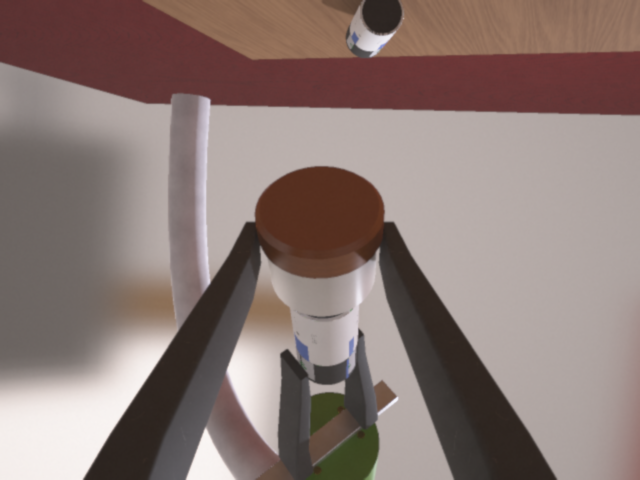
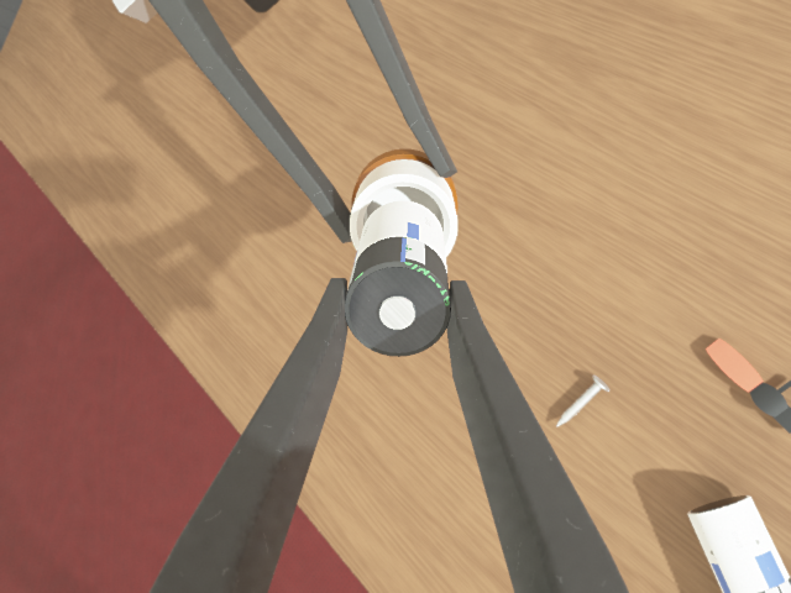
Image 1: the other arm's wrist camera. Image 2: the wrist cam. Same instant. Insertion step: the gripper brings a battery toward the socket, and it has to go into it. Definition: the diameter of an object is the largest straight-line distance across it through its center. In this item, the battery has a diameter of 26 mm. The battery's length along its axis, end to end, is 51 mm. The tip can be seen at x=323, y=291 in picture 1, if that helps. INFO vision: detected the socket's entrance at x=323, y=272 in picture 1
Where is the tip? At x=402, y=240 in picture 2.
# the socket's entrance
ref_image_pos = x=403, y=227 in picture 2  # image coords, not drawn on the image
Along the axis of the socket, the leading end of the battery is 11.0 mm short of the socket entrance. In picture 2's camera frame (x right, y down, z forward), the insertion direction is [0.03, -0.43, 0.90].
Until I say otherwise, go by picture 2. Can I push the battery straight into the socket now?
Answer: Yes. It's lined up and straight, so push it straight in.
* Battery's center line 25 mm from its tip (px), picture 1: x=325, y=327
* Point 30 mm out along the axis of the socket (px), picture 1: x=325, y=319
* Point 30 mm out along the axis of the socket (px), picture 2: x=401, y=262
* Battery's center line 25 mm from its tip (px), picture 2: x=400, y=271
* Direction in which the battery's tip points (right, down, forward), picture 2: [0.04, -0.43, 0.90]
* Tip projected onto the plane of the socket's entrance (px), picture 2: x=403, y=228
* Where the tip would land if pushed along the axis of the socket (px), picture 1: x=322, y=272
